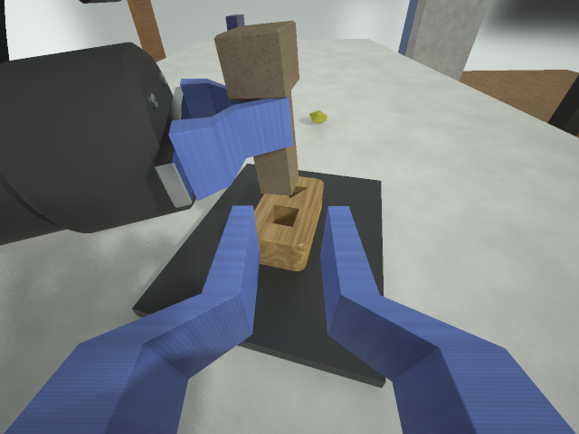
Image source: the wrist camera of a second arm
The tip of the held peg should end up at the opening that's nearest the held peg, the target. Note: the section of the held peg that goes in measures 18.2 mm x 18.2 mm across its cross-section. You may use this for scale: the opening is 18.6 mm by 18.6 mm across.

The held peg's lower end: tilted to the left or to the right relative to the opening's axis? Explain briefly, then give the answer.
Lower end at [280, 185]
50 mm back along its center line: [267, 98]
If it were straight, that would be at [277, 96]
The difference has a component of 10.1 px to the left
At about 2.14 px/mm, that's 10.1 / 2.14 = 4.7 mm
Its top leans asin(4.7 / 50) = 5° that way, so its lower end points to the right
Answer: right
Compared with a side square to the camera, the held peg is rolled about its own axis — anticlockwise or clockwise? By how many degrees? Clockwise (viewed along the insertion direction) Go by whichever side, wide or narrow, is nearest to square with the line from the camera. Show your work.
Across its lower end, its midline runs from [266, 184] to [295, 186]
Square to the camera, that would run from [265, 187] to [295, 182]
So it's rolled about 21° clockwise
Answer: 21° clockwise
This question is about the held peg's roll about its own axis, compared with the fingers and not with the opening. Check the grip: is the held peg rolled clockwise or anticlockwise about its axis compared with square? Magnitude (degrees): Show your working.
Across its lower end, its midline runs from [266, 184] to [295, 186]
Square in the fingers, that would run from [265, 188] to [295, 181]
So it's rolled about 30° clockwise
Answer: 30° clockwise
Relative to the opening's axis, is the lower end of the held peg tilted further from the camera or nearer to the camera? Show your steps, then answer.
Lower end at [280, 185]
50 mm back along its center line: [267, 98]
If it were straight, that would be at [277, 96]
The difference has a component of 0.9 px nearer to the camera
At about 0.63 px/mm, that's 0.9 / 0.63 = 1.4 mm
Its top leans asin(1.4 / 50) = 2° that way, so its lower end points further from the camera
Answer: further
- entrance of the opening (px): [282, 215]
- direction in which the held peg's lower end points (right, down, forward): [0.11, 0.75, 0.65]
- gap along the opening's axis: 25.7 mm
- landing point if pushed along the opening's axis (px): [281, 217]
